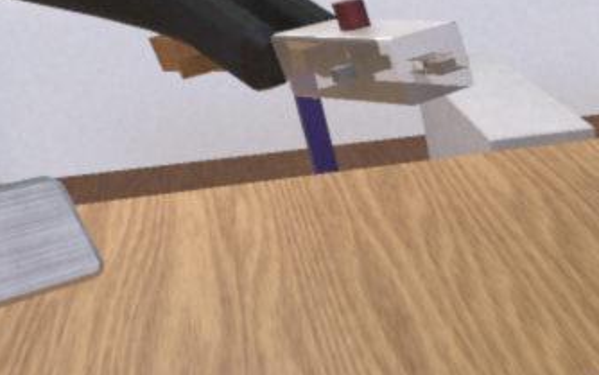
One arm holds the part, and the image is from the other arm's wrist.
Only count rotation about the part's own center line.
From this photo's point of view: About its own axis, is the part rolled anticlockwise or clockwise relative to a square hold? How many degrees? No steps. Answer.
anticlockwise, 4.3 deg

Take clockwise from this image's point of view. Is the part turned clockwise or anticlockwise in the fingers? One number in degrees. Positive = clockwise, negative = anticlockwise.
-4.3

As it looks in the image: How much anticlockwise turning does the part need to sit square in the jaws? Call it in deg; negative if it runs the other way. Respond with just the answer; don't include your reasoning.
-4.3
